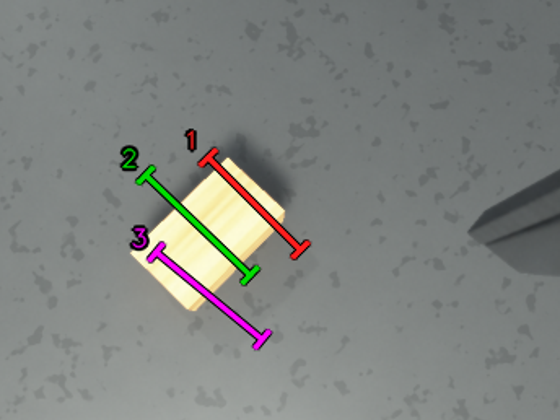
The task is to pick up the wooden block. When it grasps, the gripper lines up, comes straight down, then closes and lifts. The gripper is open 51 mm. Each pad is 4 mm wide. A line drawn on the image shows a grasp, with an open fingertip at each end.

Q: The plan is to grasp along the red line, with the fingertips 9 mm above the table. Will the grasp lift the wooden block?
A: Yes
